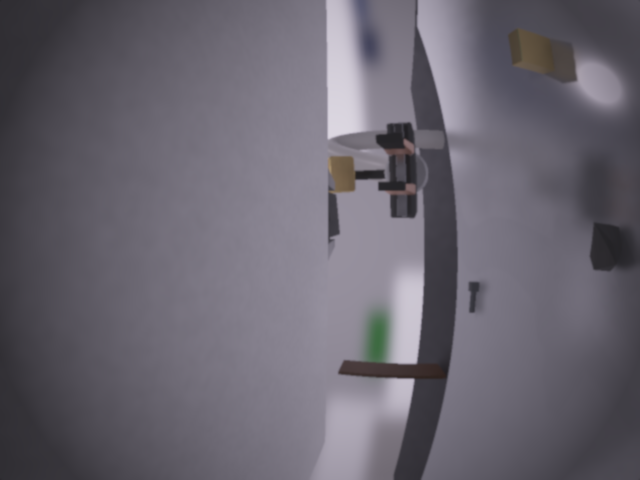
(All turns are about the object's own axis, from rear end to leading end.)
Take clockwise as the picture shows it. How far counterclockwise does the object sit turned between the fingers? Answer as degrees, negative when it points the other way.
6
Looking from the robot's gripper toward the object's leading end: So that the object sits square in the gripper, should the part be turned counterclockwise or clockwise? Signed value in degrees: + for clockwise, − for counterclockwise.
6
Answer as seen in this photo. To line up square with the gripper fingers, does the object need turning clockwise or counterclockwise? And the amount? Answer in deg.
6° clockwise
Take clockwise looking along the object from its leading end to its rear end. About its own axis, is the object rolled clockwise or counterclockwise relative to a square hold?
Clockwise
